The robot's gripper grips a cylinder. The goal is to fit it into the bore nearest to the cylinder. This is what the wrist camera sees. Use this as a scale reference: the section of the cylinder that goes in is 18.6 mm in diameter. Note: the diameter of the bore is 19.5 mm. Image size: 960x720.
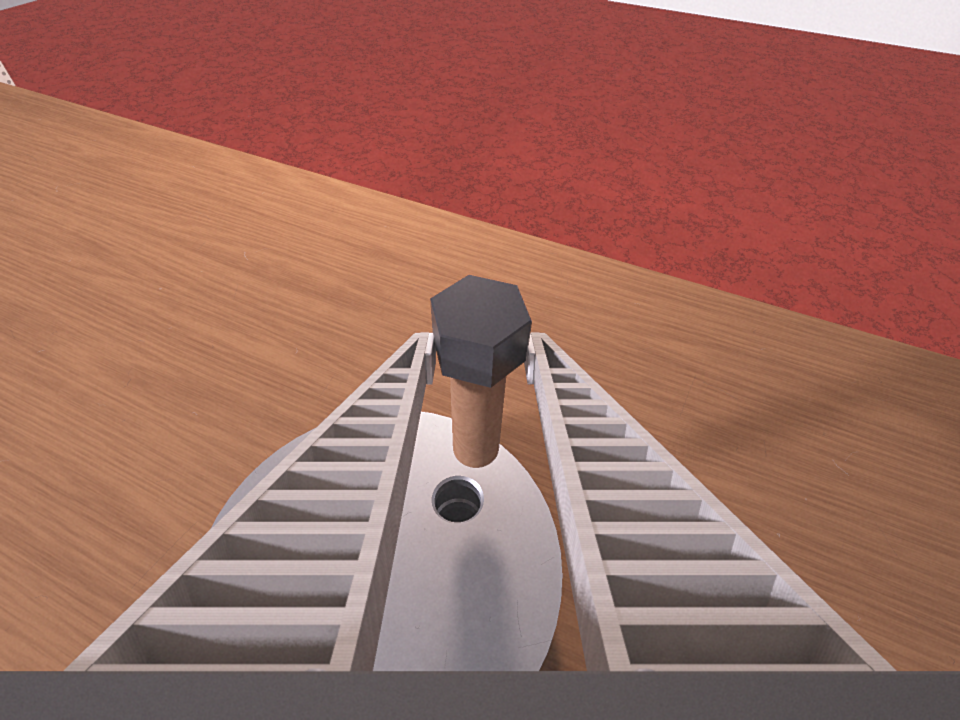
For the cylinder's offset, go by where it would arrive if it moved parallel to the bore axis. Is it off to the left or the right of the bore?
right
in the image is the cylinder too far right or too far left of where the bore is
too far right
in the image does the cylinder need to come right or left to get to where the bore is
left
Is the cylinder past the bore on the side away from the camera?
Yes
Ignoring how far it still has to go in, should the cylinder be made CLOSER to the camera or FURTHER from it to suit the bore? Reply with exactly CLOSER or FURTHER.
CLOSER
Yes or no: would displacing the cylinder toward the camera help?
Yes
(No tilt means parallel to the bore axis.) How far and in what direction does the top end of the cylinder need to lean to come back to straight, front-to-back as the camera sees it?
2° away from the camera
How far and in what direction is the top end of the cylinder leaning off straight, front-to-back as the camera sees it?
2° toward the camera
